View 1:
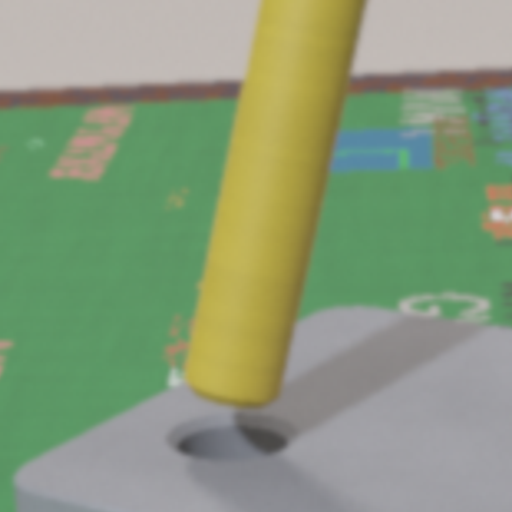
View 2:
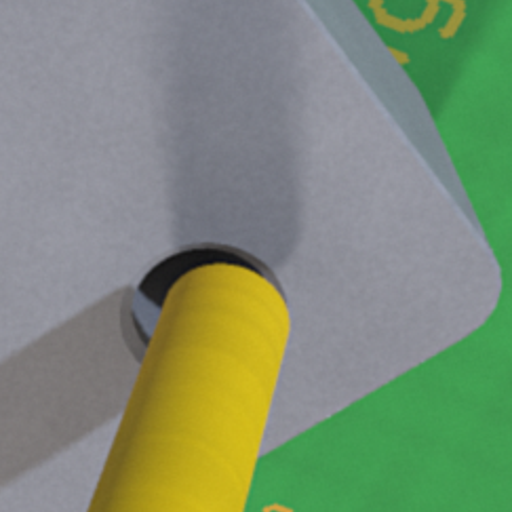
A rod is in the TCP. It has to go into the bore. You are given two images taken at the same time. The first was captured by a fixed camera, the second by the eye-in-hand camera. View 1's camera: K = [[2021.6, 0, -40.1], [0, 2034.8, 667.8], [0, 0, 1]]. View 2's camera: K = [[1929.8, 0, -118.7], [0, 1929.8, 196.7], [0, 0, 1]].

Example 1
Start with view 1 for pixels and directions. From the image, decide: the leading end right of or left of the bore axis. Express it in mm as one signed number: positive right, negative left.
-0.2
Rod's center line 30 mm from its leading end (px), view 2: (174, 482)
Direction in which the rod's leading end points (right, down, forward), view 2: [0.31, -0.45, 0.84]

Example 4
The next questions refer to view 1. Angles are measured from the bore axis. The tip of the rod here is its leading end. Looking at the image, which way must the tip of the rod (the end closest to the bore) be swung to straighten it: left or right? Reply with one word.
right

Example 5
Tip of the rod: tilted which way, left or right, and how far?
13° to the left
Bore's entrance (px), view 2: (203, 316)
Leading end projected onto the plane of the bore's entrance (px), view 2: (222, 278)
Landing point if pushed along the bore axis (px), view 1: (230, 449)
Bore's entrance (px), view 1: (232, 436)
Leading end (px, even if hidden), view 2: (228, 312)
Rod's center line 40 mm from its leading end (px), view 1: (296, 81)

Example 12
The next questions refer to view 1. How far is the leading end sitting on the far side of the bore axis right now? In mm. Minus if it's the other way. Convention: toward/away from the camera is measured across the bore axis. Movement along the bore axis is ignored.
-4.9

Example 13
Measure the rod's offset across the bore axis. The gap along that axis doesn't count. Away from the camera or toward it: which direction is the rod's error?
Toward the camera.
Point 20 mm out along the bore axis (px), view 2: (219, 419)
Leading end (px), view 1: (229, 398)

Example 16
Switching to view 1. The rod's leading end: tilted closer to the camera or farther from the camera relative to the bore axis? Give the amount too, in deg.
Closer, 6°

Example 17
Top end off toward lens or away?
away

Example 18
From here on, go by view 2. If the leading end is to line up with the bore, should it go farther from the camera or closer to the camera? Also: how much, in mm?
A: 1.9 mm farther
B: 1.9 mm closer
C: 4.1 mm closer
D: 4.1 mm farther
D
